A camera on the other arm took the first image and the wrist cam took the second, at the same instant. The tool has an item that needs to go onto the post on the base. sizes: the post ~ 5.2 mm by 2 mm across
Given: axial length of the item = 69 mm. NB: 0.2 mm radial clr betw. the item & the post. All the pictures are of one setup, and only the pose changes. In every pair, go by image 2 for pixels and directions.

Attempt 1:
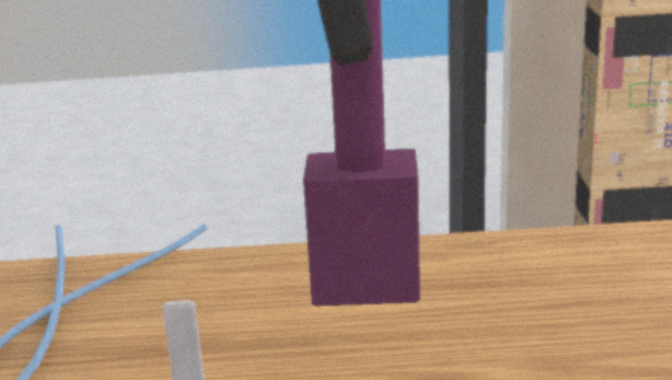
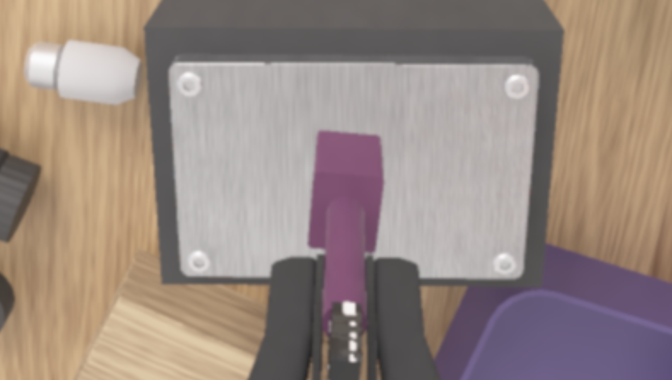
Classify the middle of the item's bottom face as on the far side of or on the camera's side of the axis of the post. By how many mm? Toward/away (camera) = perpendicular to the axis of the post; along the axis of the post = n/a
Camera's side, 29 mm

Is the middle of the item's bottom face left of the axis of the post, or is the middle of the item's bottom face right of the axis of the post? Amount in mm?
Right, 1 mm

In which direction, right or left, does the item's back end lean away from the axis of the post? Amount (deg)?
0.0°

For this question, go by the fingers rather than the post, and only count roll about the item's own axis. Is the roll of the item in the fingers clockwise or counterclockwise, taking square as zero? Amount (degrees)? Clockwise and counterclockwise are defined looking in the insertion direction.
Clockwise, 5.2°
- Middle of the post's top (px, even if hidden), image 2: (340, 287)

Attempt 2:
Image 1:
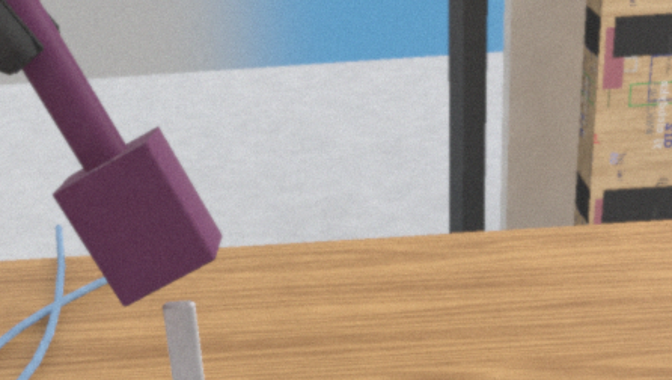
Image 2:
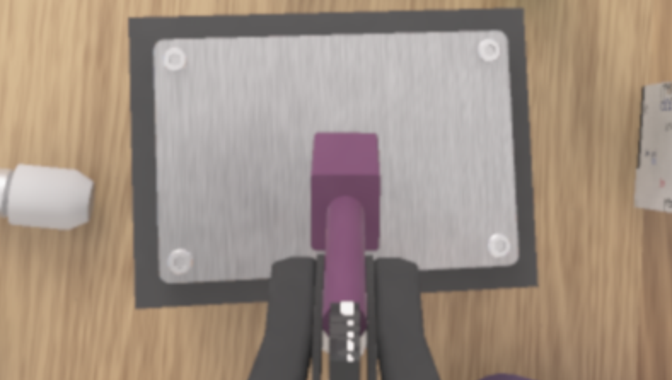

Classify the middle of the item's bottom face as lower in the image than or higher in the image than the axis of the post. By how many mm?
0 mm

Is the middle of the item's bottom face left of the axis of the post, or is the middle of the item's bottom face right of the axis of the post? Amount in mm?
Left, 1 mm

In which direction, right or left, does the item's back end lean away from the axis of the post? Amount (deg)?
Left, 5.7°

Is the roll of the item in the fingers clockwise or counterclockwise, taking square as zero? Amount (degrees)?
0.0°
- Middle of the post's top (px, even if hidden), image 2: (348, 166)

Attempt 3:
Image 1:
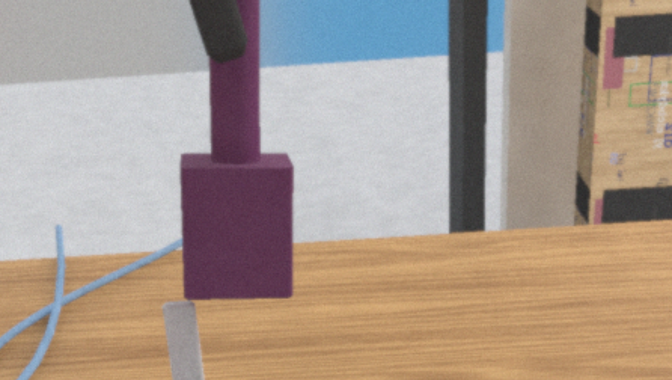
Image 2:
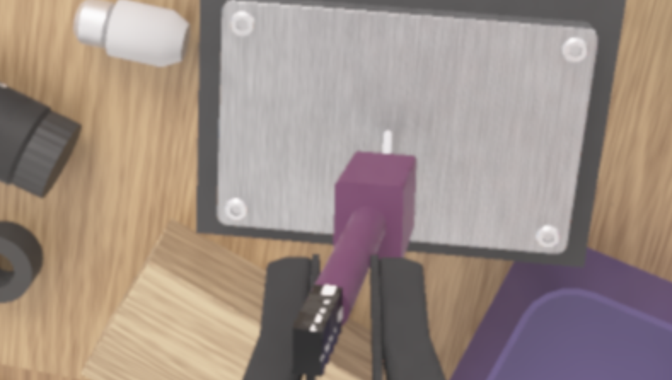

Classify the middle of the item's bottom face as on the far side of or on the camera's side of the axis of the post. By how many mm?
Camera's side, 9 mm

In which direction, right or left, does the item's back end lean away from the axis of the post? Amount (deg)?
Left, 8.0°

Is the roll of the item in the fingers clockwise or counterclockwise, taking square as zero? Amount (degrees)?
Clockwise, 0.7°
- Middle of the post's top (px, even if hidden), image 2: (382, 226)
